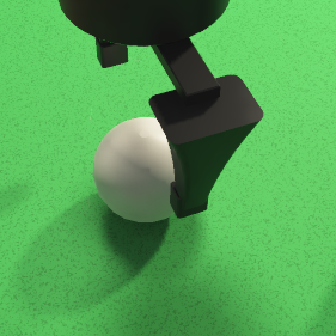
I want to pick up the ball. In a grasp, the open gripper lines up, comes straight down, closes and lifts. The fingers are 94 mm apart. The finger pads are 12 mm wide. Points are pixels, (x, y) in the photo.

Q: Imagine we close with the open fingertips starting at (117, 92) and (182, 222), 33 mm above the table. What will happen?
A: It's held firmly, and lifts cleanly.
